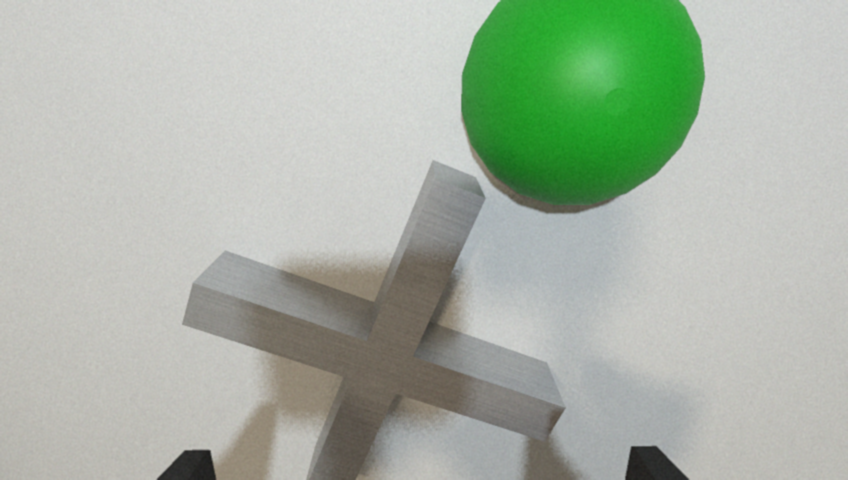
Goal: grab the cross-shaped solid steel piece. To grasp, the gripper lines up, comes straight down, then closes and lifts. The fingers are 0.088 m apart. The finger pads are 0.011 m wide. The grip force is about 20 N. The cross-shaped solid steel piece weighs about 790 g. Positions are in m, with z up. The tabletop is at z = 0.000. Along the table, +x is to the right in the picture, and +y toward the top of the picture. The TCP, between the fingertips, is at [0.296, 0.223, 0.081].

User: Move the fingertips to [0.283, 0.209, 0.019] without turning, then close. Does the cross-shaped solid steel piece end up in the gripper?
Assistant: Yes.
